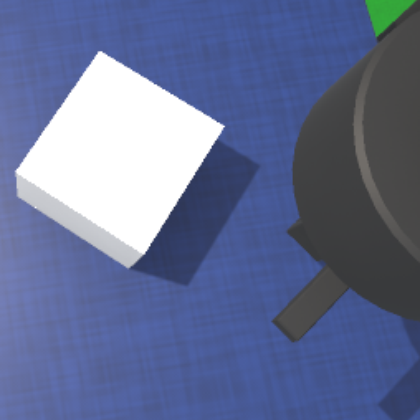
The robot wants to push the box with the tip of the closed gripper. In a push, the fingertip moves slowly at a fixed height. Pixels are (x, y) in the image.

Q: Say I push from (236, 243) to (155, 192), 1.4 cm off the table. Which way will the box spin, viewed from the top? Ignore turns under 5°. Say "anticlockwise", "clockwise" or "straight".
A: straight
